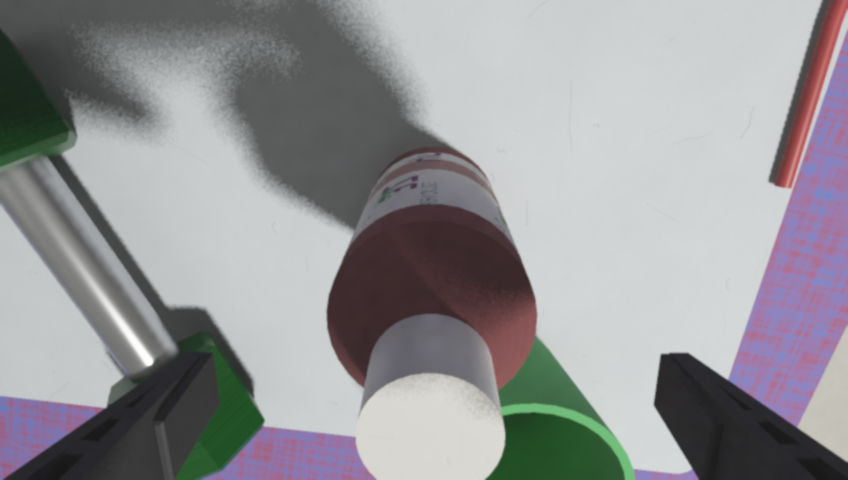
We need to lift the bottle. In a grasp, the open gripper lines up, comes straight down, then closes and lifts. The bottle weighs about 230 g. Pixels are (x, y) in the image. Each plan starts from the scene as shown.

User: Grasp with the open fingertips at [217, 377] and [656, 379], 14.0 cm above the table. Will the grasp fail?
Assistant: No

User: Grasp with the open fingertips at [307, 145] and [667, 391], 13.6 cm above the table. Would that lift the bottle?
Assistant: No

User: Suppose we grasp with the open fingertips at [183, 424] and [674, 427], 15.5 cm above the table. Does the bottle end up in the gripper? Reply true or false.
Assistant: true

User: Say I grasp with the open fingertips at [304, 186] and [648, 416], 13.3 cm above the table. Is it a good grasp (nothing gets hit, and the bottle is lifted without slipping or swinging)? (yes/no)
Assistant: no

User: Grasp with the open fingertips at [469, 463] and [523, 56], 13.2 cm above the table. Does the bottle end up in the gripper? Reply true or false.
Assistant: false

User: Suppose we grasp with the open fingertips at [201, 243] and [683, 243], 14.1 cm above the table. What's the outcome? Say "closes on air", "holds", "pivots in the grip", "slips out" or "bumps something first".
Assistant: closes on air
